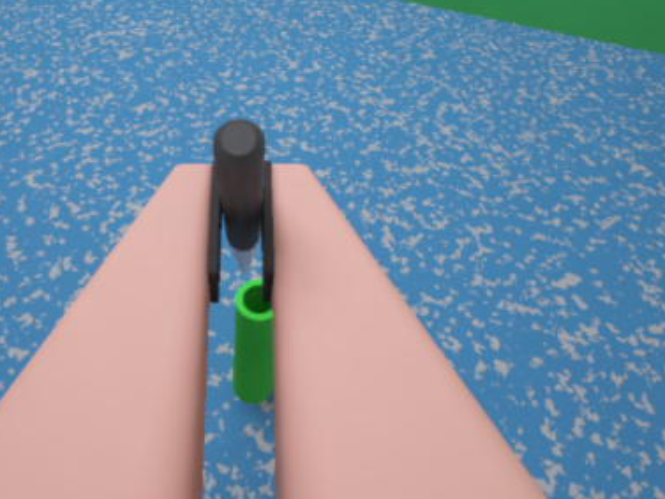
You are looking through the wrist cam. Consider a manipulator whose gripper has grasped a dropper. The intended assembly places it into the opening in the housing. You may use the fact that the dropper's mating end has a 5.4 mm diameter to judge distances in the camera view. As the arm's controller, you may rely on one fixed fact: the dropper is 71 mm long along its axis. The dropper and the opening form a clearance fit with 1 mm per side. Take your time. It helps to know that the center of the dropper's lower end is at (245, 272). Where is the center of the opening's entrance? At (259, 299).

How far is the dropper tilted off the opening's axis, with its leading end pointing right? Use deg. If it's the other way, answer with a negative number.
+1
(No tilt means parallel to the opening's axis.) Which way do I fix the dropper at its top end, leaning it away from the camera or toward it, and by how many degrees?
Away from the camera, 28°
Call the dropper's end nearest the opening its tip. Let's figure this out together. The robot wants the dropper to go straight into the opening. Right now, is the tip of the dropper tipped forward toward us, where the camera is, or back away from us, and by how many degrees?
Back away from us, 28 degrees.
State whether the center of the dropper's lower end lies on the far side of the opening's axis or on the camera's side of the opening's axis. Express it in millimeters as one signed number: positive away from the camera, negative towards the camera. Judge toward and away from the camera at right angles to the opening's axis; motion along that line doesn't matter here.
0
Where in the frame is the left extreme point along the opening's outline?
(242, 298)
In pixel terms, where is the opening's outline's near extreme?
(258, 313)
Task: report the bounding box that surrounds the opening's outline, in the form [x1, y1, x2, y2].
[242, 284, 275, 313]
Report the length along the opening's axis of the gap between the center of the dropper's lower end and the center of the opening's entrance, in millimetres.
9
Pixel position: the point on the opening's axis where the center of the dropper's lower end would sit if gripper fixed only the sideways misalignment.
(261, 273)
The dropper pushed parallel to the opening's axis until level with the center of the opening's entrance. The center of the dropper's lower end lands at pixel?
(243, 298)
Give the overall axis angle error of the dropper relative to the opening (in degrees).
28
